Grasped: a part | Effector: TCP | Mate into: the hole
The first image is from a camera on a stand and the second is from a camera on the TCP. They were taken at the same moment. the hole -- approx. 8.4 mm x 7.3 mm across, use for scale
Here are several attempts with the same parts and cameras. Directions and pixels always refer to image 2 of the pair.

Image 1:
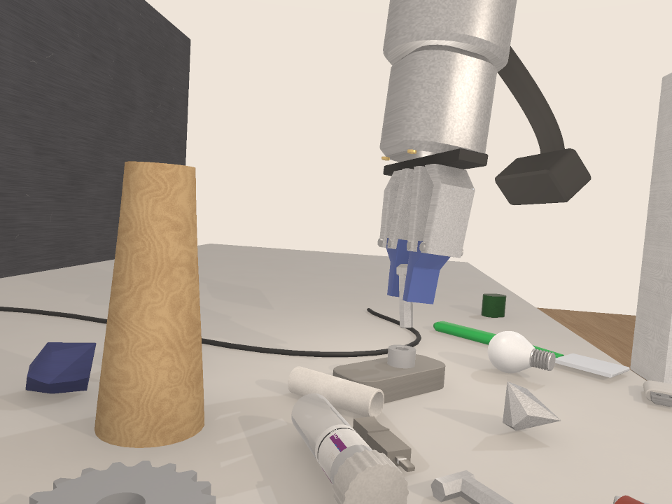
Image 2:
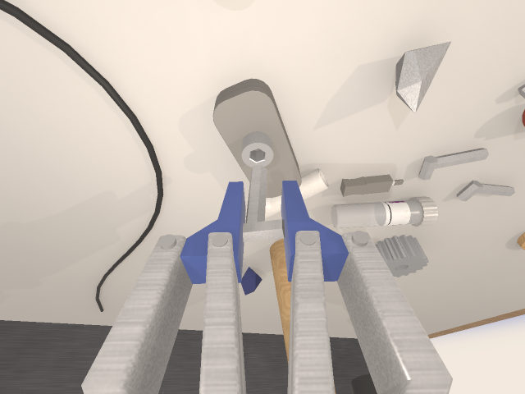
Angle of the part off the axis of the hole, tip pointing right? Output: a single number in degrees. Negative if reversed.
6
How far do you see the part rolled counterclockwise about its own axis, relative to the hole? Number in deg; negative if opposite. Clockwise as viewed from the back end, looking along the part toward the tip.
-6
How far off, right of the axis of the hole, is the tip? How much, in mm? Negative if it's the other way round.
0.4
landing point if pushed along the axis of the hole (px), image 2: (258, 153)
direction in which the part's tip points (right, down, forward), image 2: [0.05, -0.78, 0.63]
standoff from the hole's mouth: 12.4 mm

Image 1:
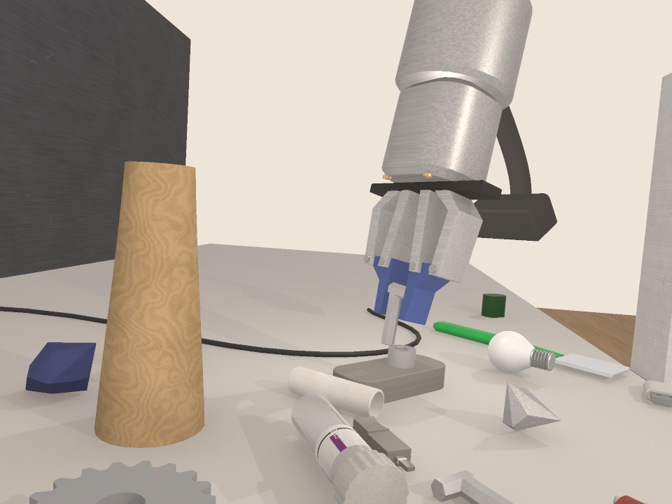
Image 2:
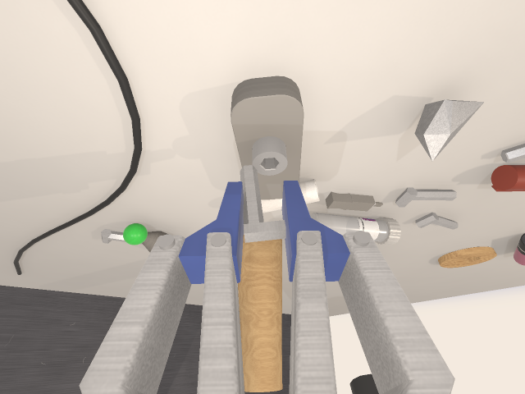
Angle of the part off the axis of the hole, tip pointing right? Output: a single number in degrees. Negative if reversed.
-5
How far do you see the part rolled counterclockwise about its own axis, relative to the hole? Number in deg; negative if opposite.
-4
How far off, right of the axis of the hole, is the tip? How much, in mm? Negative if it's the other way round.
-9.8
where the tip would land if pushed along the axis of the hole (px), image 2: (248, 169)
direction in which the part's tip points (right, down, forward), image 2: [-0.11, -0.79, 0.60]
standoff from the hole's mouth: 0.5 mm

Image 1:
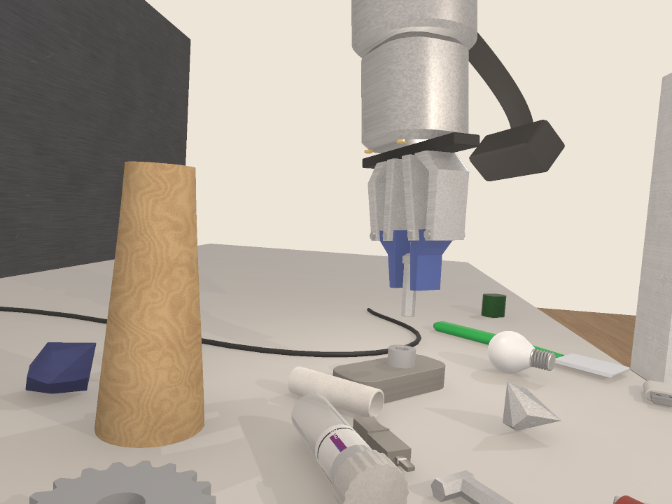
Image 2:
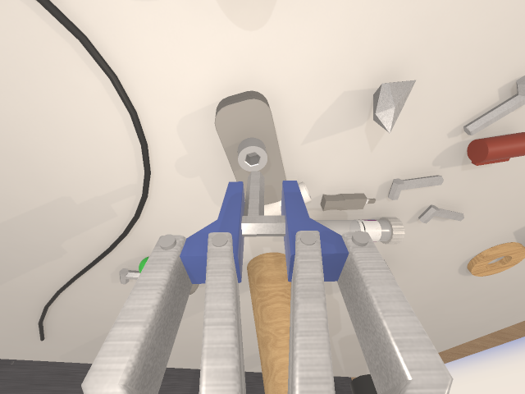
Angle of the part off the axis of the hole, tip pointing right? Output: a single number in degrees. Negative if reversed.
6
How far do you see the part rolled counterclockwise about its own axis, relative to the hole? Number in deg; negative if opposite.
-13
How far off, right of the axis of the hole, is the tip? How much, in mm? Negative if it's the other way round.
0.5
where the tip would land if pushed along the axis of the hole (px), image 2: (253, 156)
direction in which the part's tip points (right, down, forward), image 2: [0.01, -0.62, 0.79]
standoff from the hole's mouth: 18.6 mm

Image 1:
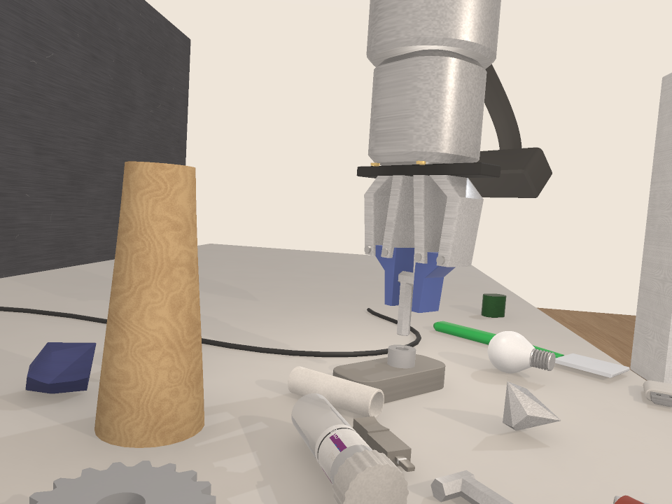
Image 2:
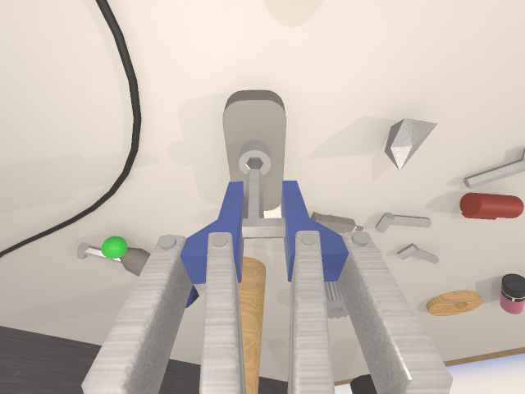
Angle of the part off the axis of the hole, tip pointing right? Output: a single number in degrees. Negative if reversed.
0
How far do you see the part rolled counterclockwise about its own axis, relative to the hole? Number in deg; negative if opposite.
0
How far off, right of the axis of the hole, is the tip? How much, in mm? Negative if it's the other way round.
0.0
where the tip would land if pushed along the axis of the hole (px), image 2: (254, 164)
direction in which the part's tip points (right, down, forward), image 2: [-0.01, -0.68, 0.73]
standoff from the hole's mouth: 8.1 mm

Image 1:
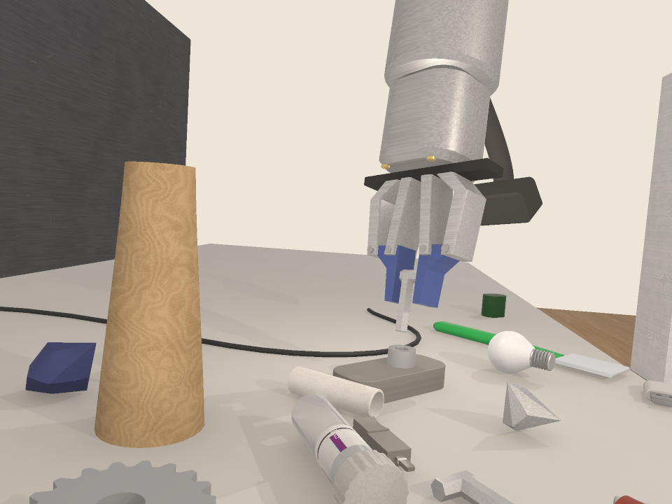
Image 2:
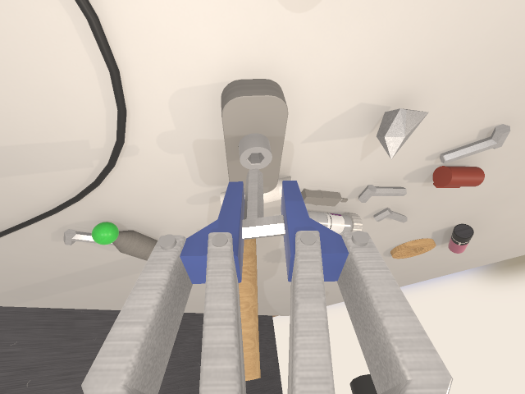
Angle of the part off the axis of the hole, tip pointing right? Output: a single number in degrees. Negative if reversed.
5
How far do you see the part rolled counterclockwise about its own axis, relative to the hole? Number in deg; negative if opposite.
11
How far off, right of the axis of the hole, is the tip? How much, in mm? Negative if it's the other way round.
-1.7
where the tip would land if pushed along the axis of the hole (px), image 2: (252, 159)
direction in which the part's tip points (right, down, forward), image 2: [-0.01, -0.68, 0.73]
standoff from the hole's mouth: 9.4 mm
